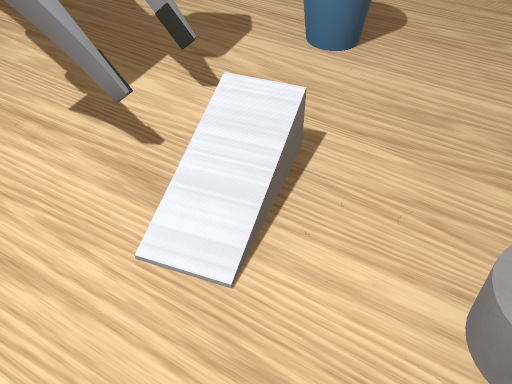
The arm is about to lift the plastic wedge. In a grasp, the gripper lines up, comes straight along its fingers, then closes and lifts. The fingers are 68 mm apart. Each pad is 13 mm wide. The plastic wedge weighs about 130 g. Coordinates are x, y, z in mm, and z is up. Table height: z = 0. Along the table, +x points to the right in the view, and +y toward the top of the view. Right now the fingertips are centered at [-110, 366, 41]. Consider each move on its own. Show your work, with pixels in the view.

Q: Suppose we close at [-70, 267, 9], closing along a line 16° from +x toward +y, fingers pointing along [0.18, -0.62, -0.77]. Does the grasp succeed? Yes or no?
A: Open fingertips: [153, 233] and [281, 206]
Their height above the table: 9 mm
Way in: a finger hits the plastic wedge at [278, 150].
Answer: No

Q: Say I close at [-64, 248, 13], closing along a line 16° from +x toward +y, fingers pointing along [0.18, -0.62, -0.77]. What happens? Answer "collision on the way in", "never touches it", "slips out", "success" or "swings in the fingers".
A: Open fingertips: [157, 258] and [294, 228]
Their height above the table: 13 mm
Way in: clear.
The fingers overlap it by 5 mm from their tips.
They meet a corner or a slope.
That's too steep for friction to hold.
Answer: slips out

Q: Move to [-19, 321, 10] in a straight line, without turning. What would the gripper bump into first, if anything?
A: Path of the gripper's tip: [160, 68] to [309, 153]
Height above the table: 41 mm to 10 mm
After 46 mm, a finger hits the plastic wedge at [193, 135].
Answer: The plastic wedge
